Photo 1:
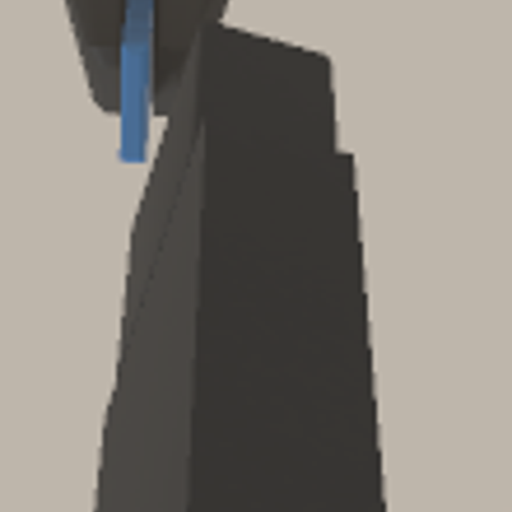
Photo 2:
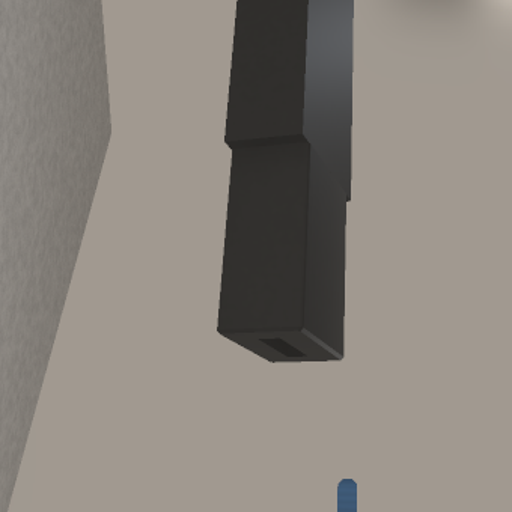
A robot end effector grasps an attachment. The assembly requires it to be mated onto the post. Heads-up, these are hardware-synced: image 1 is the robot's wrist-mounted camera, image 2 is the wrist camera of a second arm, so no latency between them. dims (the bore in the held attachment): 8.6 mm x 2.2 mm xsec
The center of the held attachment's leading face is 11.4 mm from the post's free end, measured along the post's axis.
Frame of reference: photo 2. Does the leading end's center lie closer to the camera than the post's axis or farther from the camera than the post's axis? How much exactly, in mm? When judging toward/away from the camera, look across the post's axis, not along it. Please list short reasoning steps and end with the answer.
Photo 2: leading end at (284, 348), post at (346, 481)
Photo 1: leading end at (230, 146), post at (133, 105)
Let g be the gap along the axis, d the offset away from photo 2's camera, and s the offset to the right in photo 2
s ≈ -6.3 mm
In photo 2 it looks 11.6 mm out along the axis: 1.0 g - 0.05 d = 11.6
In photo 1 it looks 1.7 mm out along the axis: 0.39 g + 0.91 d + 0.1 s = 1.7
Solving: g = 11.5 mm, d = -2.4 mm
=> Closer, 2.4 mm

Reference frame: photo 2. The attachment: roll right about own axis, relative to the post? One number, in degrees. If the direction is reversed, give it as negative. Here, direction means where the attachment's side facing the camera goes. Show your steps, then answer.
Across its leading end, its midline runs from (244, 349) to (325, 346)
Matched to the post, that would run from (241, 347) to (326, 349)
So it's rolled about 16° left
=> -16

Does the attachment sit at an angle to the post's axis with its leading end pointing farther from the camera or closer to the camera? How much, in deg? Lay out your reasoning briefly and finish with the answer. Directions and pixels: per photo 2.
Leading end at (284, 348)
30 mm back along its center line: (297, 75)
If it were straight, that would be at (297, 75)
The difference has a component of 0.0 px closer to the camera
At about 4.43 px/mm, that's 0.0 / 4.43 = 0.0 mm
Its tail end leans asin(0.0 / 30) = 0° that way
=> 0°

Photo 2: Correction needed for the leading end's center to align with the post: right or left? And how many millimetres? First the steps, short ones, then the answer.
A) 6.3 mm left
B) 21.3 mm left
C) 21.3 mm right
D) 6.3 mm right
Leading end at (284, 348), post at (346, 481)
Gap along the axis ≈ 11.4 mm
Pushed straight on, it lands at (277, 478)
Its miss has a component of 69.2 px left
Scale that way ≈ 11.01 px/mm
Offset = 69.2 / 11.01 = 6.3 mm
=> D

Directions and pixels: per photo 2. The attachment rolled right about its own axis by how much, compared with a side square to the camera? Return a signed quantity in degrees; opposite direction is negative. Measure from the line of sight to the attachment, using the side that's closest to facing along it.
-19
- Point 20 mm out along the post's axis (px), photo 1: (117, 245)
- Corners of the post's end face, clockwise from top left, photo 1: (128, 52), (141, 52), (139, 158), (125, 158)
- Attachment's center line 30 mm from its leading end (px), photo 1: (224, 401)
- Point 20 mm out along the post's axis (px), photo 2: (349, 269)
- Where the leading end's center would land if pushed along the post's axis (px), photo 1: (232, 72)
